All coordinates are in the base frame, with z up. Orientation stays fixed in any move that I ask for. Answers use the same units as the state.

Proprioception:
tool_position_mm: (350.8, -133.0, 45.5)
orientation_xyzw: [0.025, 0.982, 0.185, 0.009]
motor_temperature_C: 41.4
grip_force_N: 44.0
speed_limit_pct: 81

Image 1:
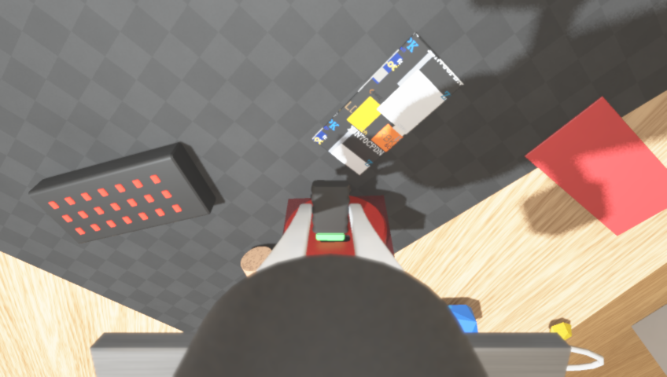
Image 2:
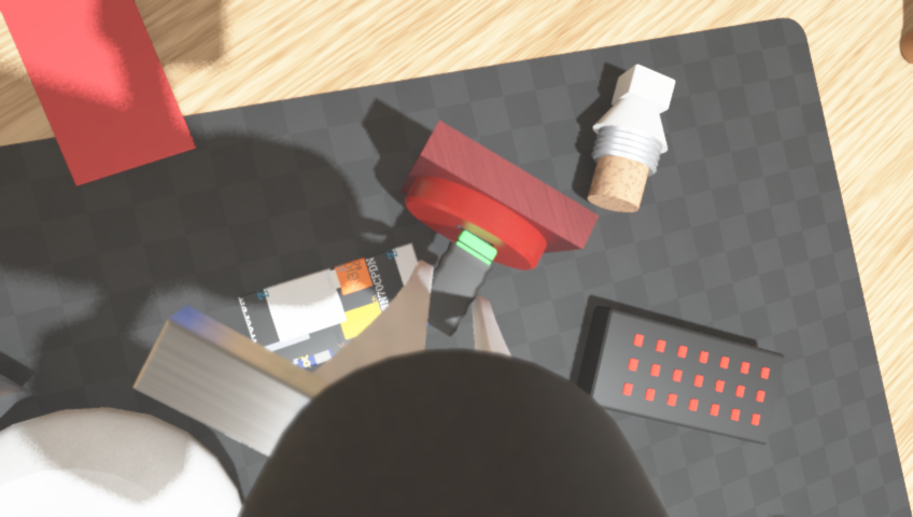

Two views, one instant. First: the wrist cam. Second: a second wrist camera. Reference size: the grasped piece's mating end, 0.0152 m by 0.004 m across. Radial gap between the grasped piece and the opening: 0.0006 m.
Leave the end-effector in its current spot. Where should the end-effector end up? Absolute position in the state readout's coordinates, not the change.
(350.8, -133.0, 45.5)
